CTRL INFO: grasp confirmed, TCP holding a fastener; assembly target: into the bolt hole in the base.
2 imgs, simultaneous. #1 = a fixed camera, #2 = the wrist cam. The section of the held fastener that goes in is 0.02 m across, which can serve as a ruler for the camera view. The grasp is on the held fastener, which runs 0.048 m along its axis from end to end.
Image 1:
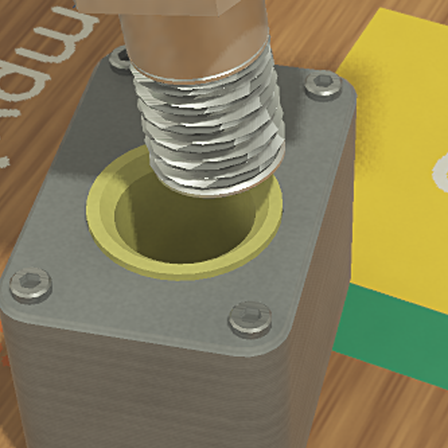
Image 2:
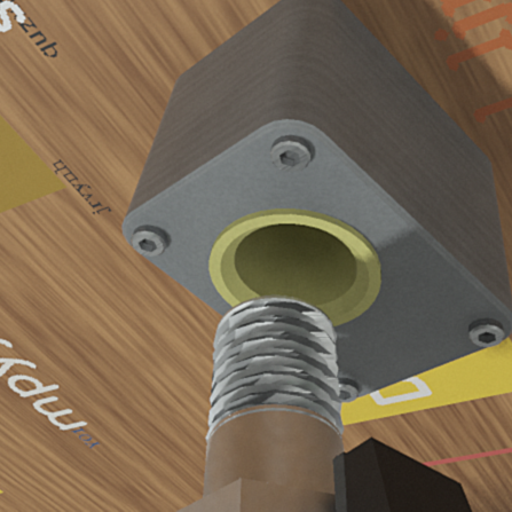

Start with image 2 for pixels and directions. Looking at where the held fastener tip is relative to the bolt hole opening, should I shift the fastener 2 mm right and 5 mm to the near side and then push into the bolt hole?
No. Tilt the fastener's back end 6.4° left and 3.5° to the far side, pivoting on its tip. Then make that move, and guide it straight in.
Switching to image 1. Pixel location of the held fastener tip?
(219, 157)
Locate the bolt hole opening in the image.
(184, 203)
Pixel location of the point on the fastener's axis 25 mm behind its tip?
(192, 8)
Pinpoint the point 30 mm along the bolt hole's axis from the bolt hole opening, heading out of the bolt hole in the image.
(172, 38)
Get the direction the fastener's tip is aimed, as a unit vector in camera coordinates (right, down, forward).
[0.13, 0.68, 0.72]
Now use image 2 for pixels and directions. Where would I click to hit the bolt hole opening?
(294, 275)
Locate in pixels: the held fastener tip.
(275, 333)
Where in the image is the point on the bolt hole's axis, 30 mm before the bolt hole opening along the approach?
(272, 446)
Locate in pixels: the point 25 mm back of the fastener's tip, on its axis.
(275, 480)
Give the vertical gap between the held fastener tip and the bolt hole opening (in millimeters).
8 mm
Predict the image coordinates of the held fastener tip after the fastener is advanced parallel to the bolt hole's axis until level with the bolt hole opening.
(280, 294)
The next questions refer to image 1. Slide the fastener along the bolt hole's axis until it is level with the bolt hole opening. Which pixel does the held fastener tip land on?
(221, 197)
